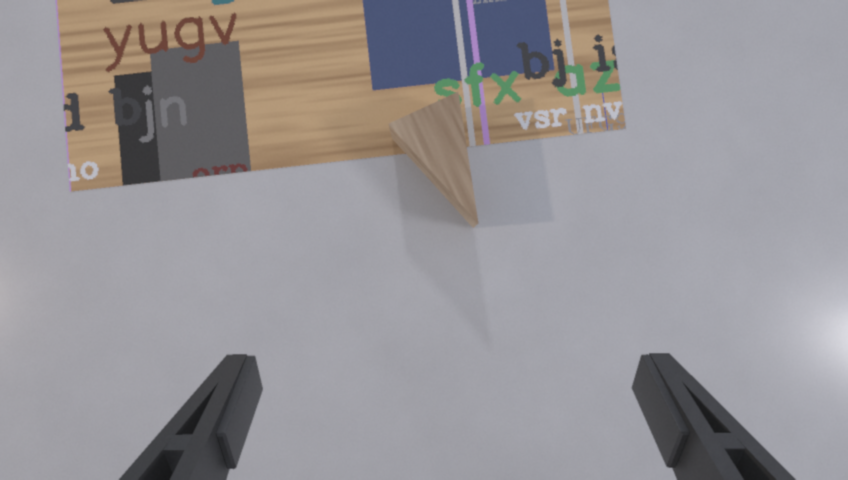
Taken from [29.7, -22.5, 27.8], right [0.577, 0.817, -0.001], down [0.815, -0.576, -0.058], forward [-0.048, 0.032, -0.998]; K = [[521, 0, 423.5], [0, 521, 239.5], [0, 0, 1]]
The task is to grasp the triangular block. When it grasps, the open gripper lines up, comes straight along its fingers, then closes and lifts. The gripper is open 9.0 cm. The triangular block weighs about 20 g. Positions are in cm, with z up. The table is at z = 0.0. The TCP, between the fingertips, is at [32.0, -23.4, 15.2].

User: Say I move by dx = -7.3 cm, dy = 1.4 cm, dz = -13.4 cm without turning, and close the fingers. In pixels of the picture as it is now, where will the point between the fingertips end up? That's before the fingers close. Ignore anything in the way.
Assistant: [374, 183]

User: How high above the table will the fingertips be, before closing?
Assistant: 1.7 cm

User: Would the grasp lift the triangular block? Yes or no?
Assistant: No

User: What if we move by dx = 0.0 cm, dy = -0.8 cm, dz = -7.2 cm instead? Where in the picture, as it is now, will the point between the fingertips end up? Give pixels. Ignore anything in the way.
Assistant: [421, 346]

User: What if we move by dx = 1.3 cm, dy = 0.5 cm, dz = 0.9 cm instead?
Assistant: [500, 416]

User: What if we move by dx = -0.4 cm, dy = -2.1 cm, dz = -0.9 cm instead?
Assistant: [369, 400]

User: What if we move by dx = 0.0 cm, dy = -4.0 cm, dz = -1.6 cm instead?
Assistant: [324, 446]

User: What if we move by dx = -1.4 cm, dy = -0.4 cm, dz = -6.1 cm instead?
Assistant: [407, 311]

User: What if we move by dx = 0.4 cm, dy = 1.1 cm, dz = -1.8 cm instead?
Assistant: [487, 347]

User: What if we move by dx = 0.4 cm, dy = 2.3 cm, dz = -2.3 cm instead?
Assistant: [516, 319]

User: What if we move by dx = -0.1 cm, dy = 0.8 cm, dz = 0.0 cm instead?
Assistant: [471, 349]
